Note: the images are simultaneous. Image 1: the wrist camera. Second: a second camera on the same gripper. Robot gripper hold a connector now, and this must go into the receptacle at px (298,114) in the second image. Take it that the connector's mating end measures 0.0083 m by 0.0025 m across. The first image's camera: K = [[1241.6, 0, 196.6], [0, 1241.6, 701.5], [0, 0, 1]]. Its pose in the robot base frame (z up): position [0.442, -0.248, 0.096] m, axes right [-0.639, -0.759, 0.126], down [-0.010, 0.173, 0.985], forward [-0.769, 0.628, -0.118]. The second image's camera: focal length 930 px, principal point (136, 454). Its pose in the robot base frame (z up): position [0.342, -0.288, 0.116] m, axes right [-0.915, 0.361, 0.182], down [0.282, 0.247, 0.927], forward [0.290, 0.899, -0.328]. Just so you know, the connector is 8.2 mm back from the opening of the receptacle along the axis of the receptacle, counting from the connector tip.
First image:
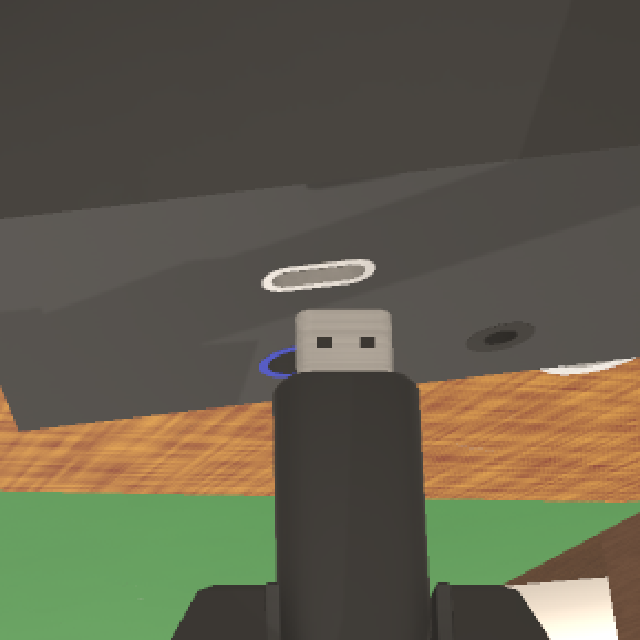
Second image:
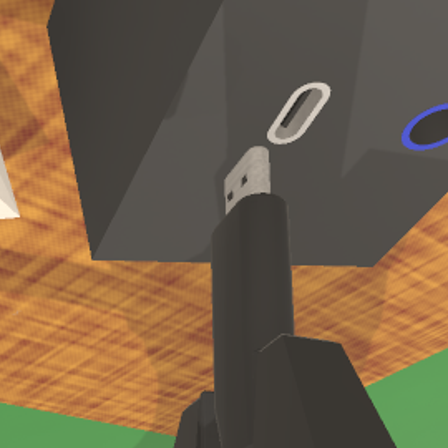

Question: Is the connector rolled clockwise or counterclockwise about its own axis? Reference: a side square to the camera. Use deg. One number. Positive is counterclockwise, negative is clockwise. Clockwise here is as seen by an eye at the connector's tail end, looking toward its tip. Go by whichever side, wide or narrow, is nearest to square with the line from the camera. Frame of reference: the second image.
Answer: -27
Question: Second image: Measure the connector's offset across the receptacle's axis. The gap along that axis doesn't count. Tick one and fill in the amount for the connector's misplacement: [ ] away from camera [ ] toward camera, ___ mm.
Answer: Toward camera, 5.5 mm
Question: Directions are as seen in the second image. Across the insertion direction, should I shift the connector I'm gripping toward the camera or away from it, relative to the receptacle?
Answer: I should shift it away from the camera.
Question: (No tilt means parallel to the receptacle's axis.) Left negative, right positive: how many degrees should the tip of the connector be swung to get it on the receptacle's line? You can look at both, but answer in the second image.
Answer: -11°
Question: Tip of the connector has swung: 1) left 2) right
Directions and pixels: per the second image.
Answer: 2
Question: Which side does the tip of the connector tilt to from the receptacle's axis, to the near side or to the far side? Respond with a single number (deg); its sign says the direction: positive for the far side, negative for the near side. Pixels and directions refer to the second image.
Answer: -1
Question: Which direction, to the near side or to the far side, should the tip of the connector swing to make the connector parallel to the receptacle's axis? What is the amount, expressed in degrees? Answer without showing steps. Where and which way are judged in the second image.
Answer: far side, 1 degree
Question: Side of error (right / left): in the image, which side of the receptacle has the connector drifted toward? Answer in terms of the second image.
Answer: Left
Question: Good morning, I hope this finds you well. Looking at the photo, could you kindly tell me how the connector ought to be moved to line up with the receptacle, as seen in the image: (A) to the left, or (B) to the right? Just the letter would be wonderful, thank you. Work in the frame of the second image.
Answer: B
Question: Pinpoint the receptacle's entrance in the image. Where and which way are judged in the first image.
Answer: (318, 275)
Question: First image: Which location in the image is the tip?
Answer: (342, 315)
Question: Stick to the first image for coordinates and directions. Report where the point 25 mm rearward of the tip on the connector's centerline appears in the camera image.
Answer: (352, 587)
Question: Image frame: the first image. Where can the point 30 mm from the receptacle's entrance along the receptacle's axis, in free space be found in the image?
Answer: (363, 584)
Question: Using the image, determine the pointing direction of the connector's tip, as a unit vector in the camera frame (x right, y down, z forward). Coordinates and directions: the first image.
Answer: [0.00, -0.96, 0.27]
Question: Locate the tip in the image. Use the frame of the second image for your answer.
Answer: (246, 164)
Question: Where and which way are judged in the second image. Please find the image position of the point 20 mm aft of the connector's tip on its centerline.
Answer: (251, 325)
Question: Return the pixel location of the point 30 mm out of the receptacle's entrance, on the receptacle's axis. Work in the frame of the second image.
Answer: (362, 331)
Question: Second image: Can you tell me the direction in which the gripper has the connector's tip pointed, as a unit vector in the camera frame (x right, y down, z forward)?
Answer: [0.00, -0.96, 0.27]
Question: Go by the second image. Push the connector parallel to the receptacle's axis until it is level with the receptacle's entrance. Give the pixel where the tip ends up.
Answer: (230, 107)
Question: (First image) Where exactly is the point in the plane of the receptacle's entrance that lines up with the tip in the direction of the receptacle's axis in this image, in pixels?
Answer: (329, 227)
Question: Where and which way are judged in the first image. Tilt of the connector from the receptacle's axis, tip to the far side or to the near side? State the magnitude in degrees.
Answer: far side, 10 degrees
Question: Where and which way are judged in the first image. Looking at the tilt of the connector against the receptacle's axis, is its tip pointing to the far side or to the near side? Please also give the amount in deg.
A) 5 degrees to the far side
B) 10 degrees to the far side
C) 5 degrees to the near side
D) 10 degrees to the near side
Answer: B
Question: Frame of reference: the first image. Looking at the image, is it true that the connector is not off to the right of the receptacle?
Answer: No
